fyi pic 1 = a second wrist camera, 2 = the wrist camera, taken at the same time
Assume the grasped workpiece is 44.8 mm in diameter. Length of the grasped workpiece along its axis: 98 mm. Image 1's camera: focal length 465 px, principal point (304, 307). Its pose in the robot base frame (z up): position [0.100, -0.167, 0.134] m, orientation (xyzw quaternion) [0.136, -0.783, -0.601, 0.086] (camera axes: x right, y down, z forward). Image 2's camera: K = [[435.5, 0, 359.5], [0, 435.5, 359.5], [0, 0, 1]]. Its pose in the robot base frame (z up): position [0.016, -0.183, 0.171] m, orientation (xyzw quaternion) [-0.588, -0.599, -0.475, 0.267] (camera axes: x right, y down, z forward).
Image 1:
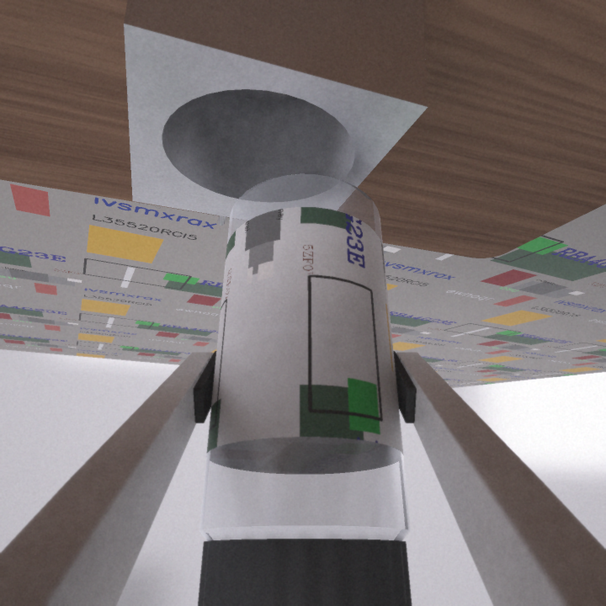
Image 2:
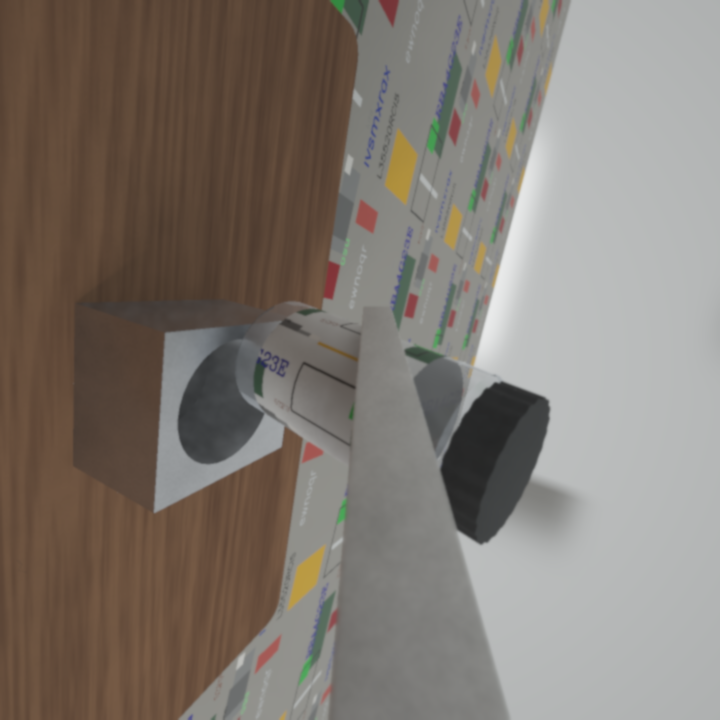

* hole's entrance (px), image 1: (260, 156)
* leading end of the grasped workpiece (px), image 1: (304, 223)
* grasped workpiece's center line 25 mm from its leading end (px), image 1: (304, 295)
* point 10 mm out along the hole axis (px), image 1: (257, 191)
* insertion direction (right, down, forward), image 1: [0.03, -0.96, 0.26]
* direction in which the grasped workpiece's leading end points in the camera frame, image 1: [0.00, -0.88, 0.47]
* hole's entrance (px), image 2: (230, 402)
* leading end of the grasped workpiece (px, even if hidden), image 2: (280, 355)
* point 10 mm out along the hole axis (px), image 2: (251, 410)
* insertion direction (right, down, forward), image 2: [-0.88, -0.25, 0.41]
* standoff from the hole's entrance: 7.9 mm
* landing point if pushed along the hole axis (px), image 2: (265, 350)
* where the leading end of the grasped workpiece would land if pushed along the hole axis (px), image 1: (305, 199)
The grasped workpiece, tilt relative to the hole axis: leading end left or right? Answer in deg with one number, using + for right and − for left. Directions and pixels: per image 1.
-1
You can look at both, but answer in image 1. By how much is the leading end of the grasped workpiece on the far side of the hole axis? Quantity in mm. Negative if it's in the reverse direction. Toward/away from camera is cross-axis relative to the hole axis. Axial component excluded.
21.3
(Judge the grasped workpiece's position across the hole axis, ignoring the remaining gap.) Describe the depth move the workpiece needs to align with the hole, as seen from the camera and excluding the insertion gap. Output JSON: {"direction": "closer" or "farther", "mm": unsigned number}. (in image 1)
{"direction": "closer", "mm": 21.3}
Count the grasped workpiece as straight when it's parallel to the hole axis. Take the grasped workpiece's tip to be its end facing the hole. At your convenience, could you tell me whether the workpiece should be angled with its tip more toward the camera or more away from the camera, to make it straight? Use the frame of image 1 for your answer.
Toward
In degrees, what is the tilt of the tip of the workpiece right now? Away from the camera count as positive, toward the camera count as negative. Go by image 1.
+13°
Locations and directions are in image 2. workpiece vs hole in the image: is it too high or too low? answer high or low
high
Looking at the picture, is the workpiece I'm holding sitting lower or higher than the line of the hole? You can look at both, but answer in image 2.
higher
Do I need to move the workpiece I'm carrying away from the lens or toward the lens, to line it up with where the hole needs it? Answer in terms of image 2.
I need to move it toward the lens.
